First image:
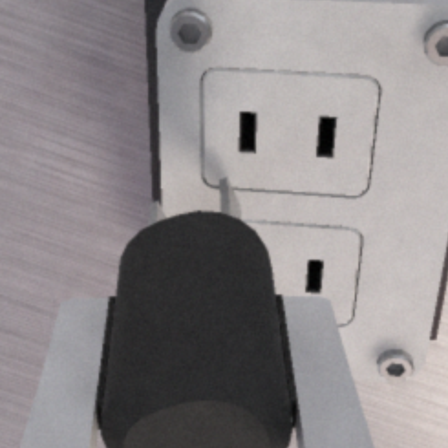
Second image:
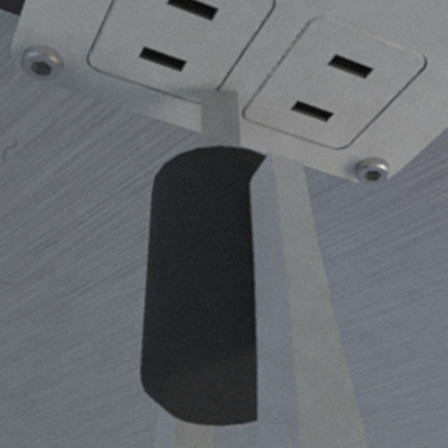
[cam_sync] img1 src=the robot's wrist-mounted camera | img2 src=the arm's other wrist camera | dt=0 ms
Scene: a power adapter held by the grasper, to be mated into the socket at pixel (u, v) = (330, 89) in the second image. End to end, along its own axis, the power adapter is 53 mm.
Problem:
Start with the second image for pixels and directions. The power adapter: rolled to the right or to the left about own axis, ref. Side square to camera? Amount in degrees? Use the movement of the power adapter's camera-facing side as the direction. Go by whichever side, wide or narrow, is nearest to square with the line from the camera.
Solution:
right, 4 degrees

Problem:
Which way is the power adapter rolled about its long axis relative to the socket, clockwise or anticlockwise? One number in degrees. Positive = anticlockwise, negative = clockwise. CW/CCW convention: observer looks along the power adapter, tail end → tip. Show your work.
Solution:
Across its tip, its midline runs from (199, 119) to (234, 120)
Matched to the socket, that would run from (201, 114) to (233, 124)
So it's rolled about 22° anticlockwise
Answer: 22

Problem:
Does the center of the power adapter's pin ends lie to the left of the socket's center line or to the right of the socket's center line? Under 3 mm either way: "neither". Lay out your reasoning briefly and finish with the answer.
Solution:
Tip at (217, 119), socket at (330, 89)
Gap along the axis ≈ 1.2 mm
Pushed straight in, it lands at (217, 114)
Its miss has a component of 113.6 px to the left
Scale that way ≈ 5.65 px/mm
Offset = 113.6 / 5.65 = 20.1 mm
Answer: left

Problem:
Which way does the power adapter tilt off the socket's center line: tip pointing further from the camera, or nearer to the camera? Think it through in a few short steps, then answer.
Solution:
Tip at (217, 119)
50 mm back along its center line: (224, 376)
If it were straight, that would be at (203, 397)
The difference has a component of 17.6 px nearer to the camera
At about 2.81 px/mm, that's 17.6 / 2.81 = 6.3 mm
Its tail end leans asin(6.3 / 50) = 7° that way, so its tip points further from the camera
Answer: further

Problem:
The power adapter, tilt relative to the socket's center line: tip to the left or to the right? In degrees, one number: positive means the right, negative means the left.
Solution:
-4

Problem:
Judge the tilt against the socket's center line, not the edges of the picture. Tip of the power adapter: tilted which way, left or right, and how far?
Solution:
4° to the left

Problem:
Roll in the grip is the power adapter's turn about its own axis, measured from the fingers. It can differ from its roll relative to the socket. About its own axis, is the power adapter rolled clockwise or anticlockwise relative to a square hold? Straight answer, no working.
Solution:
anticlockwise

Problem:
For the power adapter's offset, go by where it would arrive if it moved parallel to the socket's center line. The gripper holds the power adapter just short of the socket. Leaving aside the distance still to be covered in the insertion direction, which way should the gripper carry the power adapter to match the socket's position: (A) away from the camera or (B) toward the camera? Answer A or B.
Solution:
B

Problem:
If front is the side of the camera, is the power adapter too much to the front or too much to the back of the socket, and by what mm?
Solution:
Too much to the back, 6.1 mm.
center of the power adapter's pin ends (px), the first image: (195, 203)
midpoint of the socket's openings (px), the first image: (278, 273)
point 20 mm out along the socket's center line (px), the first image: (272, 352)
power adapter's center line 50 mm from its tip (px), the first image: (196, 433)
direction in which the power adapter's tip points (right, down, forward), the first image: [-0.02, -0.52, 0.86]
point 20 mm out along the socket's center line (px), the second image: (338, 183)
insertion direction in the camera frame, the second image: [0.00, -0.78, 0.63]
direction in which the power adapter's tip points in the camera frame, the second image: [-0.06, -0.69, 0.72]
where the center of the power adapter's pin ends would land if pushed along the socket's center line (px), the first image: (196, 199)

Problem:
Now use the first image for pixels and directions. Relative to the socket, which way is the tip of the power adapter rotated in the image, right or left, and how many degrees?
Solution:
Left, 8 degrees

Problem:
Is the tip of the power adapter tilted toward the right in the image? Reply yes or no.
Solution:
no
